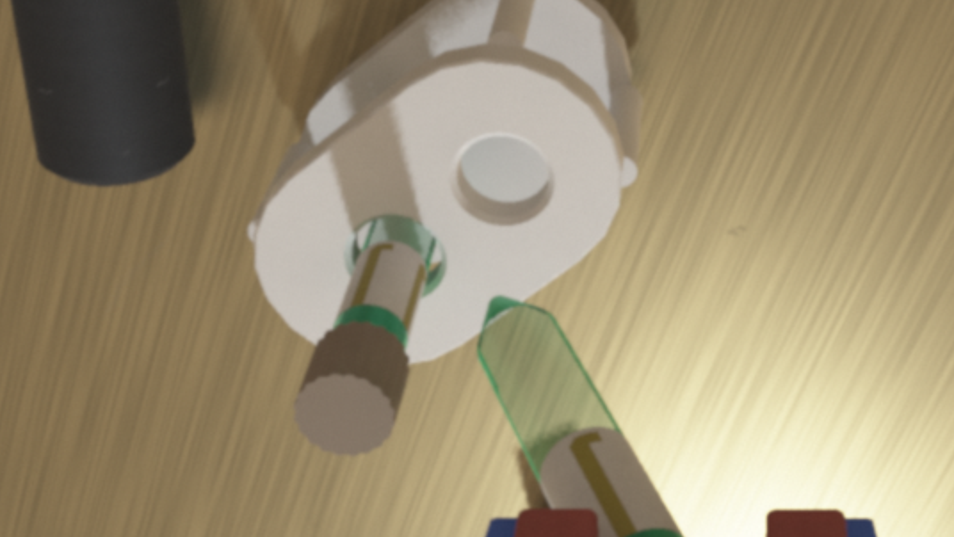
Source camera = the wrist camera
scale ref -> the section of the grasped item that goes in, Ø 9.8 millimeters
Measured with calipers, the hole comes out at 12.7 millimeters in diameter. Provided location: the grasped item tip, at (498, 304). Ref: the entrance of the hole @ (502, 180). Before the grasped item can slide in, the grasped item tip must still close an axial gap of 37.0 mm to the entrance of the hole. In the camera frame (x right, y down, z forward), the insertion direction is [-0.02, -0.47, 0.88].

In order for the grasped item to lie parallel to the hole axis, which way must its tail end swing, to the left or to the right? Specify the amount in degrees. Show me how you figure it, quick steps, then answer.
Tip at (498, 304)
30 mm back along its center line: (577, 450)
If it were straight, that would be at (465, 462)
The difference has a component of 106.9 px to the right
At about 9.9 px/mm, that's 106.9 / 9.9 = 10.8 mm
Its tail end leans asin(10.8 / 30) = 21° that way, so its tip points to the left
=> 21 deg left
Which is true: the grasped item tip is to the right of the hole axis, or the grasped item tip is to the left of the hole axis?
right
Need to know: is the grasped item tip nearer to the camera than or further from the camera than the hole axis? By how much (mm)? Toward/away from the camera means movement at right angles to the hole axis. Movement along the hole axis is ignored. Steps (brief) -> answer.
Tip at (498, 304), hole at (502, 180)
Gap along the axis ≈ 37.0 mm
Pushed straight in, it lands at (528, 161)
Its miss has a component of 23.9 px nearer to the camera
Scale that way ≈ 6.43 px/mm
Offset = 23.9 / 6.43 = 3.7 mm
=> 3.7 mm nearer
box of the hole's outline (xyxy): [455, 138, 548, 220]
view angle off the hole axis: 28 deg
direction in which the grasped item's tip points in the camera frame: [-0.38, -0.44, 0.81]
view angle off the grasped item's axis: 34 deg
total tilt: 22 deg
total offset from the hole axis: 4.7 mm
